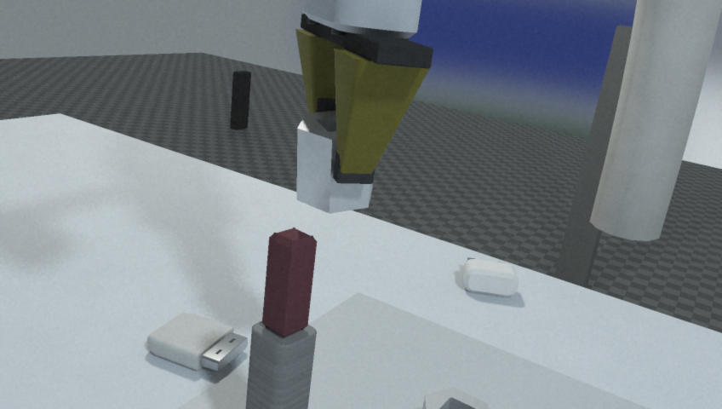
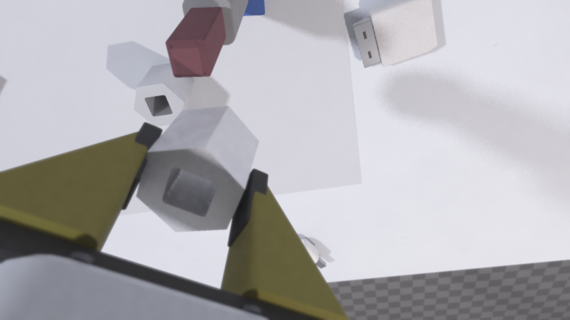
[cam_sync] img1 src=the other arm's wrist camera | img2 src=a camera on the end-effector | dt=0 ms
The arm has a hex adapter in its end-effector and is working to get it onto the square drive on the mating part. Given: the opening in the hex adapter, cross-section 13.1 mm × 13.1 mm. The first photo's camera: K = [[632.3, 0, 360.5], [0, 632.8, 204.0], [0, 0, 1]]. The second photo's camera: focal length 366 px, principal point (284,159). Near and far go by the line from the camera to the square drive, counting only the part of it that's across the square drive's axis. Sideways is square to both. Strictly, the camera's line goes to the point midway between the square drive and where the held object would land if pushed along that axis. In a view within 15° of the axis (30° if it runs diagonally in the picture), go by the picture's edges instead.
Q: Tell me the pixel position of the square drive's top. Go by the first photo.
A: (293,234)
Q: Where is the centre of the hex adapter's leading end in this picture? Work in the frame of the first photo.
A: (335,194)
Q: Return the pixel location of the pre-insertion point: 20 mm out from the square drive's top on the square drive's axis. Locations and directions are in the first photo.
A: (298,181)
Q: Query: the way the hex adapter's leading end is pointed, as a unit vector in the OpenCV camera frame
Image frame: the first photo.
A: [-0.06, 0.88, 0.47]
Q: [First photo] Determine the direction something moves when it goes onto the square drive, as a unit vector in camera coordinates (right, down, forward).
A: [-0.12, 0.94, 0.33]
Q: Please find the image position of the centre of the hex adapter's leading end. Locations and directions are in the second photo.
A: (214,144)
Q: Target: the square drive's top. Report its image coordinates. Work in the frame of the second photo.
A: (187,61)
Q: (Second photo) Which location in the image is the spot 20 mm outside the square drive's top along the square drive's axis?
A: (170,91)
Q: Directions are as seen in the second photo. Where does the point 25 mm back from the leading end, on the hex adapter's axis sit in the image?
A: (193,184)
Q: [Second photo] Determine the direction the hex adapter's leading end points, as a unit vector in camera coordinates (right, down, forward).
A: [0.08, -0.49, 0.87]
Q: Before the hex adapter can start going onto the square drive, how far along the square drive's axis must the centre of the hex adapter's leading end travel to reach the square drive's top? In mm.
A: 8.4 mm
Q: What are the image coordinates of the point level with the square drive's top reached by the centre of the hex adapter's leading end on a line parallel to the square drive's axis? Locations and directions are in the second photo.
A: (218,131)
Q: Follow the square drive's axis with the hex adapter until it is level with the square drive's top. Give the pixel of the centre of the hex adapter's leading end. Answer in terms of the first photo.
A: (332,214)
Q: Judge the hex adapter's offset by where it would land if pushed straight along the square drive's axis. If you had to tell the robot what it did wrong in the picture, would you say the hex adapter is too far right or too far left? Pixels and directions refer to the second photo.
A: I'd say it's too far right.
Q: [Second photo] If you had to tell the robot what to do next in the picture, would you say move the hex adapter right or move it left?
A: I'd say move it left.
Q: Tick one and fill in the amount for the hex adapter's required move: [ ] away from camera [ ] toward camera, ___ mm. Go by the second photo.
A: Toward camera, 20.9 mm
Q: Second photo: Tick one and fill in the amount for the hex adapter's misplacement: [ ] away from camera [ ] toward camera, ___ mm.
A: Away from camera, 20.9 mm
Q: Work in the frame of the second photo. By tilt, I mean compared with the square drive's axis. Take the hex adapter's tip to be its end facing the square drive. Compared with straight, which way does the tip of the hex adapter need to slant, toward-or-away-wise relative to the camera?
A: Toward the camera
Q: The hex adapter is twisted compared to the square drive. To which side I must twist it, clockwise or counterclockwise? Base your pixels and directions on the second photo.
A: Counterclockwise
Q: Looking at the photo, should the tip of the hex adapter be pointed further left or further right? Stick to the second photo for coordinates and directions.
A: It should be pointed further left.
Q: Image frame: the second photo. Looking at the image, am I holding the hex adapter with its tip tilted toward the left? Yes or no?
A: No
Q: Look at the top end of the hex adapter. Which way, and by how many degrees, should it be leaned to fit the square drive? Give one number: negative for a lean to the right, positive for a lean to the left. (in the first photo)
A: -3.9°
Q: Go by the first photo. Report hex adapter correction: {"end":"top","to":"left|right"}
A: {"end":"top","to":"right"}
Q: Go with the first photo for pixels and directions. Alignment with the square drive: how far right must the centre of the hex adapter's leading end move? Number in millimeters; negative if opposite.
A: -13.8
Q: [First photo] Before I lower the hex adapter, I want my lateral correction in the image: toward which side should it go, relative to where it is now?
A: The left.
